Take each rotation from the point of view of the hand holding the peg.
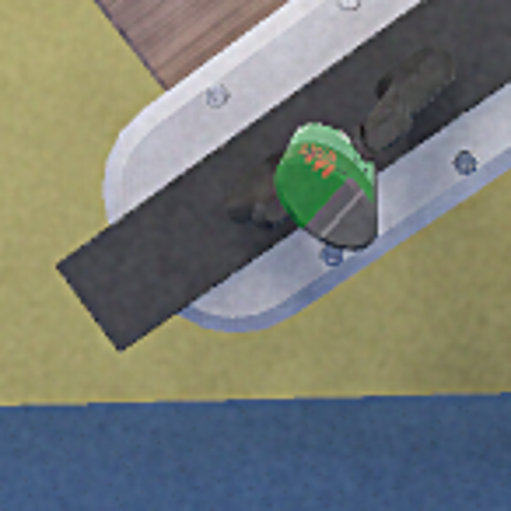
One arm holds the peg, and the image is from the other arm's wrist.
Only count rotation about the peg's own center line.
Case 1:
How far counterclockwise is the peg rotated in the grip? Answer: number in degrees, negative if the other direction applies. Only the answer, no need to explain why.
-13

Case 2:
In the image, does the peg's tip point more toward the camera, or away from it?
toward
